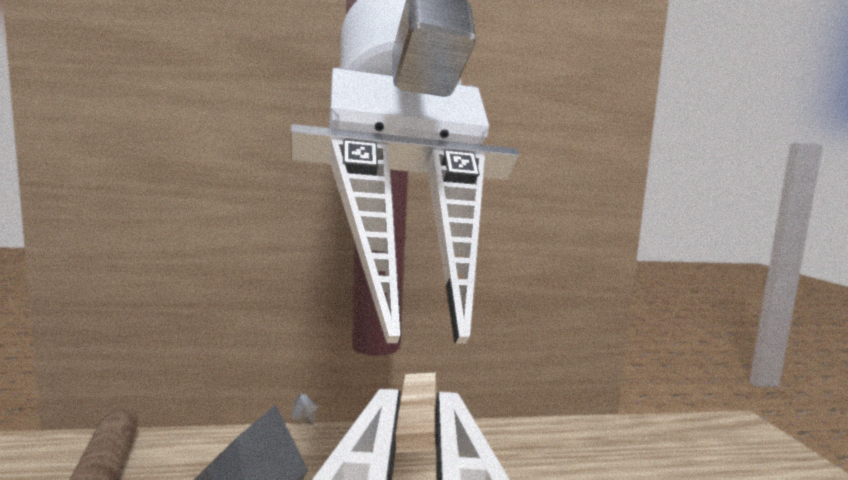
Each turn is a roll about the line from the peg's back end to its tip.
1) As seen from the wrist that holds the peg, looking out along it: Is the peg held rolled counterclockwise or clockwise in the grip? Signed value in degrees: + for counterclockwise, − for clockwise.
7

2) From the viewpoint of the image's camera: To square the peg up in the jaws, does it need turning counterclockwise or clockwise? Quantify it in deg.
clockwise, 7°

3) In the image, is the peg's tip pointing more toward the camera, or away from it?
away

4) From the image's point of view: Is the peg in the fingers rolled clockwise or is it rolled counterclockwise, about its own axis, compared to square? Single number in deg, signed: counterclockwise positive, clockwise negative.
7

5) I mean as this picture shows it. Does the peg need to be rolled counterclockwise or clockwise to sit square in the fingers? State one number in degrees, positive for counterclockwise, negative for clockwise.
-7
